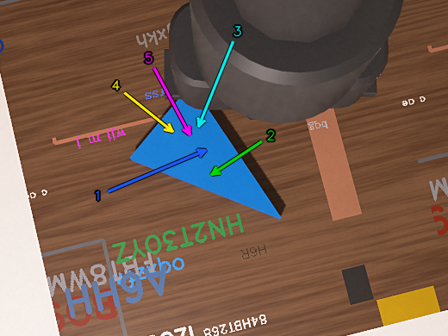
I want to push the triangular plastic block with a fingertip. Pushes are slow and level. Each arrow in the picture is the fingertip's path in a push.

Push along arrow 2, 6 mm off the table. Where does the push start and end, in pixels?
From (261, 141) to (212, 174)

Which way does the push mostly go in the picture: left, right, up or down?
left

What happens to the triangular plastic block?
It slides, and turns clockwise by about 30° (seen from above).
